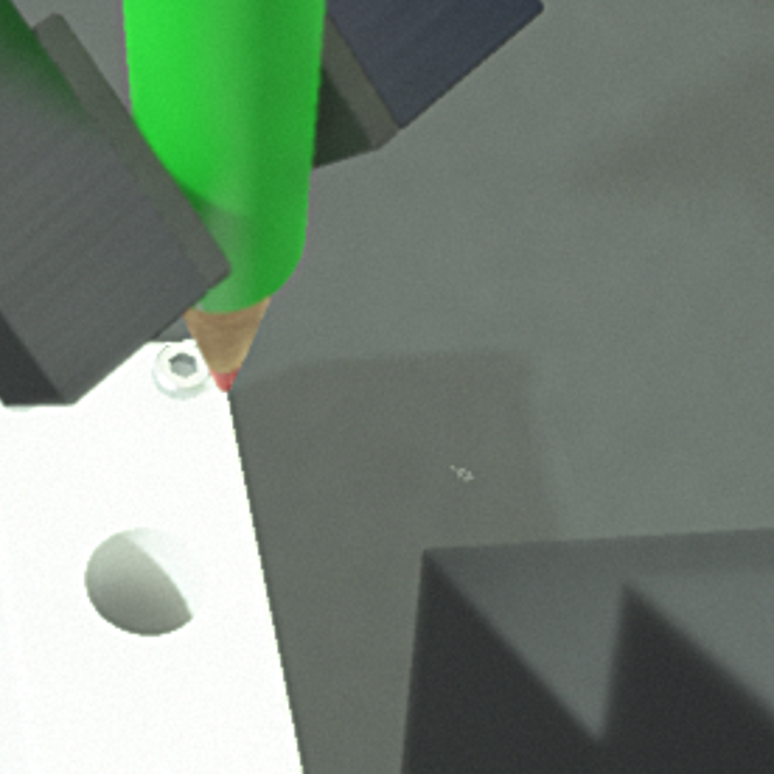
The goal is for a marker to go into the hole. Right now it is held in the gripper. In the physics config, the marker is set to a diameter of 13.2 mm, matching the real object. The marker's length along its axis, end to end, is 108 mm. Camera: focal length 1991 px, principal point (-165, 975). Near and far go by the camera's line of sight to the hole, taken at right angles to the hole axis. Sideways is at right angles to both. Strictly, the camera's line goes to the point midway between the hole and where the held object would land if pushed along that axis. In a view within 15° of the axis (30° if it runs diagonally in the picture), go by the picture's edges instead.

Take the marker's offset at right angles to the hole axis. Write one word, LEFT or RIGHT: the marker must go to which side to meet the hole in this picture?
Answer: LEFT
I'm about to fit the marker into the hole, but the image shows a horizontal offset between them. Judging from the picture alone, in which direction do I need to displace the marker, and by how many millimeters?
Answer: Left, 0.8 mm.
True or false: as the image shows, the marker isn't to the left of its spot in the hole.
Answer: True
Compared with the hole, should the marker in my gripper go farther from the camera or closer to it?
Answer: It should go closer to the camera.
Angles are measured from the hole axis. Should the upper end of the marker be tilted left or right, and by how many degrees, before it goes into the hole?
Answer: Right, 8 degrees
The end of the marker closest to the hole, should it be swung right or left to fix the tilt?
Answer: It should be swung left.
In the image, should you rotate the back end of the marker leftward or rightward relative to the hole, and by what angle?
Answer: Rightward, 8°
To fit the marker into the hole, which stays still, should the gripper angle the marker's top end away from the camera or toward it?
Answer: Angle the top end 14 degrees away from the camera.
